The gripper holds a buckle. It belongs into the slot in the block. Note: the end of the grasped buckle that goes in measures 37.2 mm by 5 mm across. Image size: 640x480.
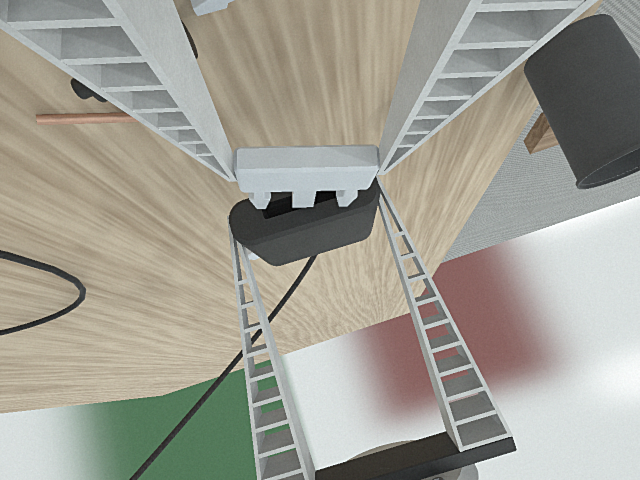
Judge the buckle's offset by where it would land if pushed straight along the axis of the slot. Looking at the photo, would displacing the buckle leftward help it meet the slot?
No
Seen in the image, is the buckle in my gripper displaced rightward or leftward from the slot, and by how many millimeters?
Leftward, 4 mm
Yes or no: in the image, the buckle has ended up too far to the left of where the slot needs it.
Yes
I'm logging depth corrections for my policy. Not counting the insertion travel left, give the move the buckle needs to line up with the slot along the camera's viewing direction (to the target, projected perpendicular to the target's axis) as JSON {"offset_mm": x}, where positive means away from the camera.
{"offset_mm": 1}
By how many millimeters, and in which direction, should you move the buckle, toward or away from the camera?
1 mm away from the camera
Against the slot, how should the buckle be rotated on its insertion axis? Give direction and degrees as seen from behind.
Anticlockwise 14°
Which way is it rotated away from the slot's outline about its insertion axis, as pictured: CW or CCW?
CW
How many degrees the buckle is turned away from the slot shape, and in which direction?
14° clockwise
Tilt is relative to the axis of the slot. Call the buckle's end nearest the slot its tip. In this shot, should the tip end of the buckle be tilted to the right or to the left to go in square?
It should be tilted to the right.
